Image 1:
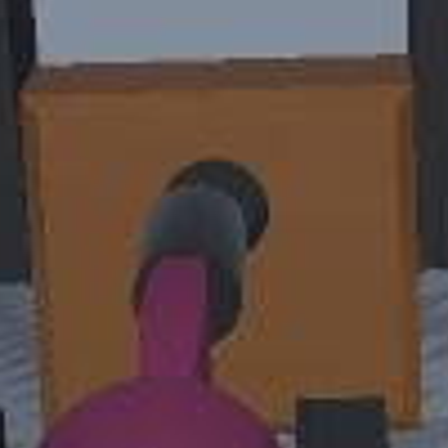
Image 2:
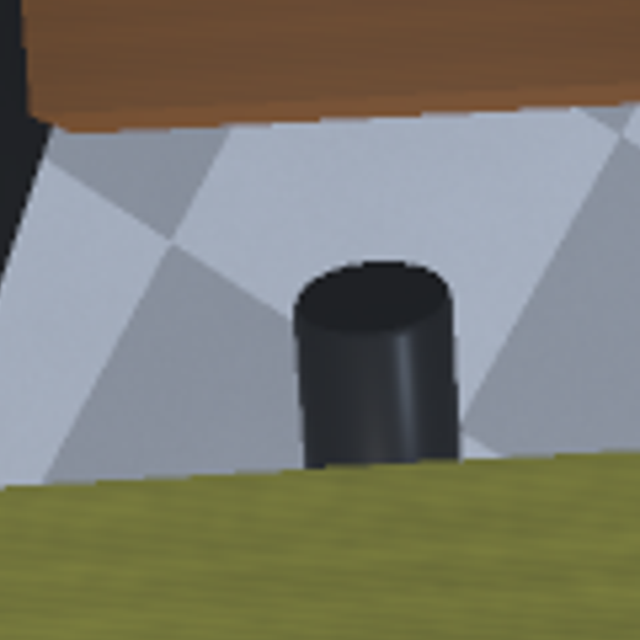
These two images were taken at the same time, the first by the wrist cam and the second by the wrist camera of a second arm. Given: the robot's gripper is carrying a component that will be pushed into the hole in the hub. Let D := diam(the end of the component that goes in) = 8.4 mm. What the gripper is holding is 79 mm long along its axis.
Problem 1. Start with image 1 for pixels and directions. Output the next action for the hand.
Tilt the component's back end 6° toward the top of the picture, pivoting on its leading end. Shift the component 1.1 mm to the right and 1.5 mm toward the bottom of the picture. Then guide it straight in.
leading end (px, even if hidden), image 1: (196, 230)
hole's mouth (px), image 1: (215, 211)
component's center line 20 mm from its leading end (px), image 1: (184, 323)
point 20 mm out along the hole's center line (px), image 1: (205, 272)
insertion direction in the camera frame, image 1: [-0.05, -0.30, 0.95]
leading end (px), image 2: (372, 296)
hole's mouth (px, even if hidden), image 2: (379, 65)
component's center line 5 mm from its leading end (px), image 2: (377, 380)
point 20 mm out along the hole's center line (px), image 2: (401, 421)
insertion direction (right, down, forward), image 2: [-0.04, -0.98, -0.17]
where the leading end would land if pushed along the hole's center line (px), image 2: (358, 75)
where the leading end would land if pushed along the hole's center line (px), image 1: (202, 195)
